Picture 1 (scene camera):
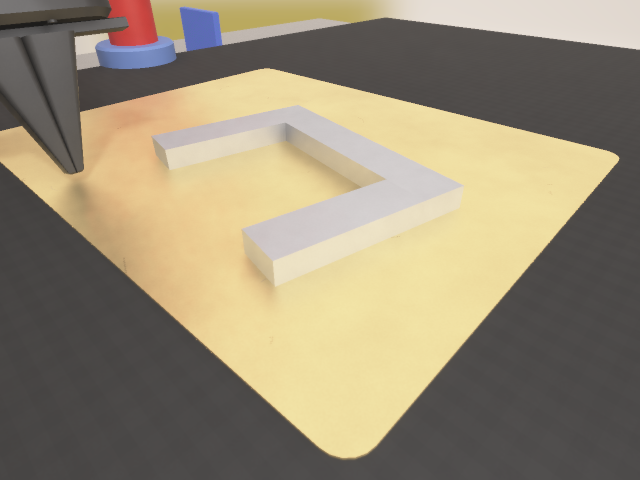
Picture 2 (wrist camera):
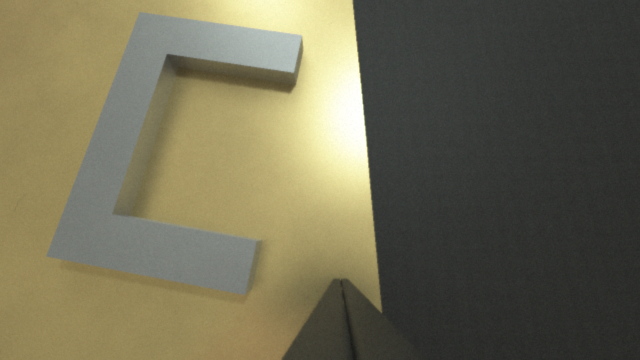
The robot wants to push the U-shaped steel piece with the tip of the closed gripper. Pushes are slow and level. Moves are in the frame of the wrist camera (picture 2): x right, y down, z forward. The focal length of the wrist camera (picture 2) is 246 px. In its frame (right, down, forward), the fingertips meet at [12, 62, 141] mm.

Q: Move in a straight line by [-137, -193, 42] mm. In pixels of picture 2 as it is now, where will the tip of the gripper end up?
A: [150, 4]

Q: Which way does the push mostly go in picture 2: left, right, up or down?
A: up

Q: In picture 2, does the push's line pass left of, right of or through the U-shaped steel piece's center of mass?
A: Right of it

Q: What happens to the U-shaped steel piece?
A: It slides, and turns counterclockwise by about 20° (seen from above).

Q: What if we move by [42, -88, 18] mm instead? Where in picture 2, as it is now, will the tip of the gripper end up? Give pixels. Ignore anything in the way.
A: [403, 139]

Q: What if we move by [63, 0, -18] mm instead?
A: [469, 305]
